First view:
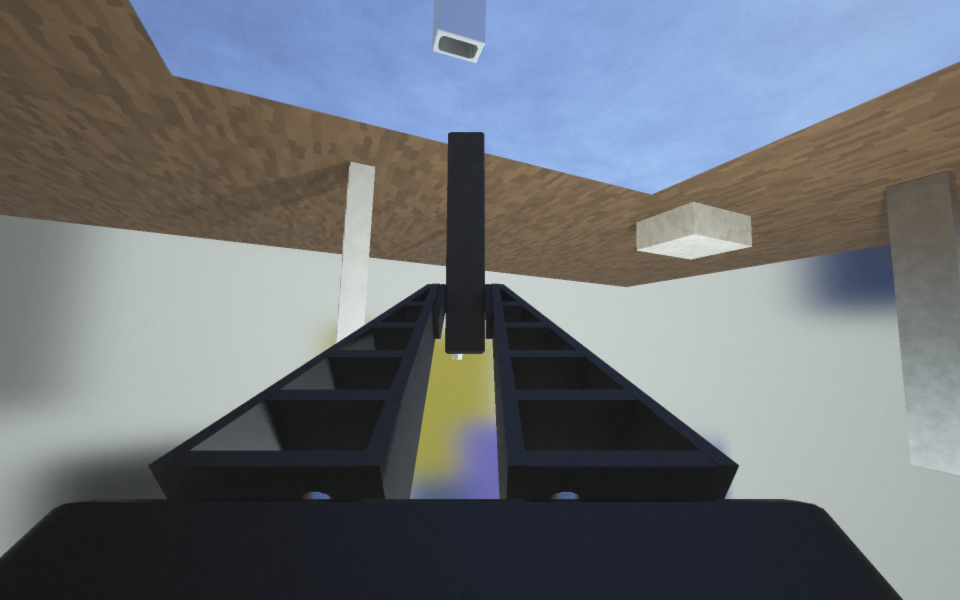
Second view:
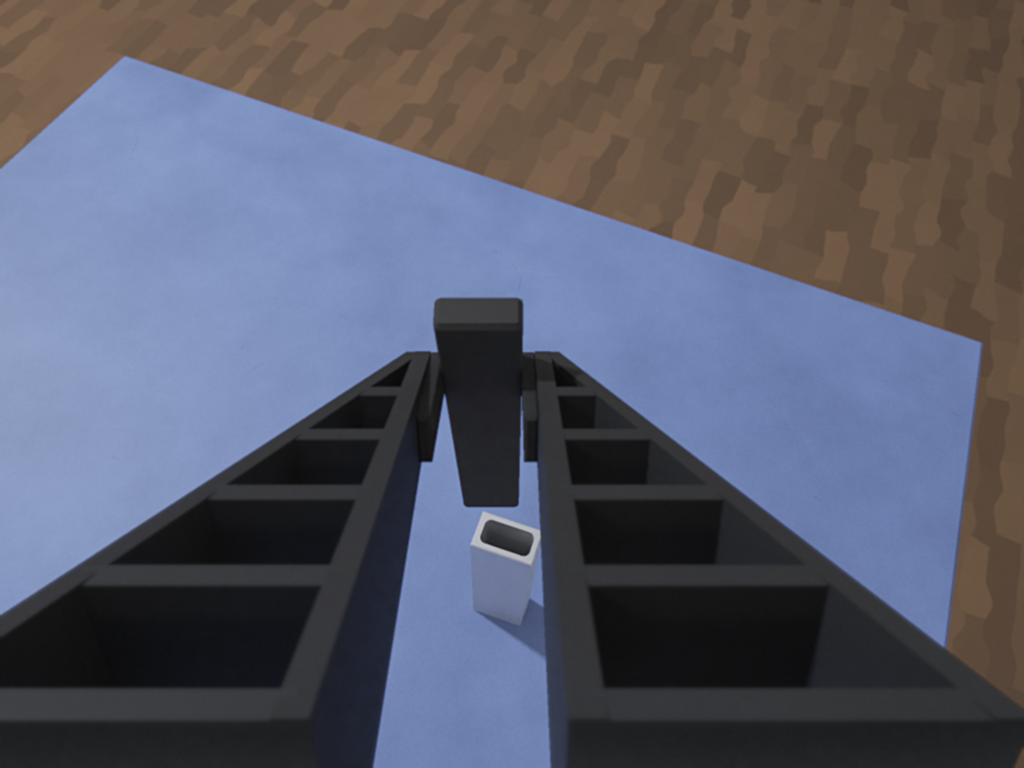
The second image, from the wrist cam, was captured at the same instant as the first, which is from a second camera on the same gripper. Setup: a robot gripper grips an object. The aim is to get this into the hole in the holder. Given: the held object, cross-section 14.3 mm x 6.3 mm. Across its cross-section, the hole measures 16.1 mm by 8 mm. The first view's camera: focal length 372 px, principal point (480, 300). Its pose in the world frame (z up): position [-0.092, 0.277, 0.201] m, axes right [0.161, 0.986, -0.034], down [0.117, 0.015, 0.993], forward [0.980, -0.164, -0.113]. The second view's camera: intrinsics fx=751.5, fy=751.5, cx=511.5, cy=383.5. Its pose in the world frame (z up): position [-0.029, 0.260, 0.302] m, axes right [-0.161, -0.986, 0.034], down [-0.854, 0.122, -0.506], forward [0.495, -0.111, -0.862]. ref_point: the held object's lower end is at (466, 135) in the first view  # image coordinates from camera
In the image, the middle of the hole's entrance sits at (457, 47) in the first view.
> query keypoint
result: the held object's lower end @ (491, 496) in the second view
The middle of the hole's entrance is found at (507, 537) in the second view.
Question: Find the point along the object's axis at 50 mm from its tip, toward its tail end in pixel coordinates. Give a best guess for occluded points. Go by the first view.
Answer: (465, 258)
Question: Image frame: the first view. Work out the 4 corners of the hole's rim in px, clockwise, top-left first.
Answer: (440, 34), (479, 46), (473, 59), (436, 49)
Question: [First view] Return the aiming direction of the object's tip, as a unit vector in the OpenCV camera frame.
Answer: [0.00, -0.99, 0.15]
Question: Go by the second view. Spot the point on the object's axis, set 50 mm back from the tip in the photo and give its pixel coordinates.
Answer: (485, 410)
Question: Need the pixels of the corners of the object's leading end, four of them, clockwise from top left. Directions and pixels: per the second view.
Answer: (467, 488), (515, 488), (515, 505), (466, 505)
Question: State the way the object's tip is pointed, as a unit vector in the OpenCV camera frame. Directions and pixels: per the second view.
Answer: [0.00, 0.48, 0.88]
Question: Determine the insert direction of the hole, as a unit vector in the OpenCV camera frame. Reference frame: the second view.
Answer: [-0.03, 0.51, 0.86]
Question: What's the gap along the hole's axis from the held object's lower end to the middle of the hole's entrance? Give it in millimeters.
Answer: 40 mm
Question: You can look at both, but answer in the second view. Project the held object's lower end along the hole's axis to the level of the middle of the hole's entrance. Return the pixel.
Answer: (489, 546)
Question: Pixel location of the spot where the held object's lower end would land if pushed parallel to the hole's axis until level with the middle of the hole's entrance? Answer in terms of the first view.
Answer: (470, 43)
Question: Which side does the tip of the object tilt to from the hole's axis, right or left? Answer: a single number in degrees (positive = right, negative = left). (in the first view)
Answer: -1.8
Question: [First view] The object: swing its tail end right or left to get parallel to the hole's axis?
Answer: left
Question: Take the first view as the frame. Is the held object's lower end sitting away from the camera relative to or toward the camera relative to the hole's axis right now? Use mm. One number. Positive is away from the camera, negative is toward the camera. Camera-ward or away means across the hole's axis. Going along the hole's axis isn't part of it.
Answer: -3
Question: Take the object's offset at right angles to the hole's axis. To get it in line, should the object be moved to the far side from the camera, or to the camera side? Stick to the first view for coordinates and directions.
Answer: To the far side from the camera, 3 mm.
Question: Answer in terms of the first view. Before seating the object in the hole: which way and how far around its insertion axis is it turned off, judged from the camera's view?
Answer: counterclockwise 18.6°
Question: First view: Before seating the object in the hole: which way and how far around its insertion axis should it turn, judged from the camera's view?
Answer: clockwise 18.6°
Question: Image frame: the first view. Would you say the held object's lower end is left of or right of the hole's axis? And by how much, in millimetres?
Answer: right, 5 mm
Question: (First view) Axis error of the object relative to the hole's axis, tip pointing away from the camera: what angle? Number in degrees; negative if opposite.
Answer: 2.1
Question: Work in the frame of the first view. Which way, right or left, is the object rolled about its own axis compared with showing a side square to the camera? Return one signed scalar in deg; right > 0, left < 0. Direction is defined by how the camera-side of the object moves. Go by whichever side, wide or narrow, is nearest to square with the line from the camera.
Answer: -2.3
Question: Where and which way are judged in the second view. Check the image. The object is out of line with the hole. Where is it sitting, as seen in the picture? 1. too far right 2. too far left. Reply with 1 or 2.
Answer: 2
